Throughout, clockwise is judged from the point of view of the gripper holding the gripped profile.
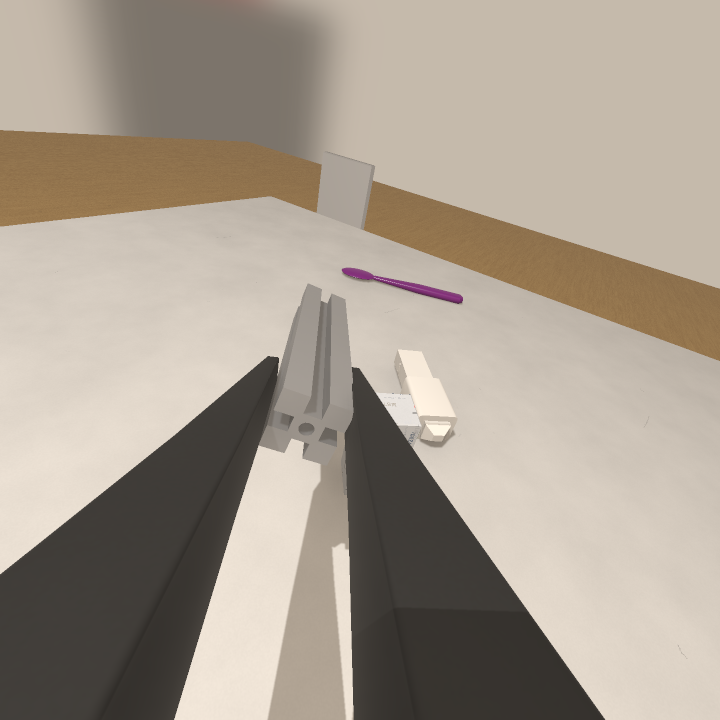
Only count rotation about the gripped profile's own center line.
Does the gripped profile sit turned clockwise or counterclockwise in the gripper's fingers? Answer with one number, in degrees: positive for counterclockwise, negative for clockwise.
-15
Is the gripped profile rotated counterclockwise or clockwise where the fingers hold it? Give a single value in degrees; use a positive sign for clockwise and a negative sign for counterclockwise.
15
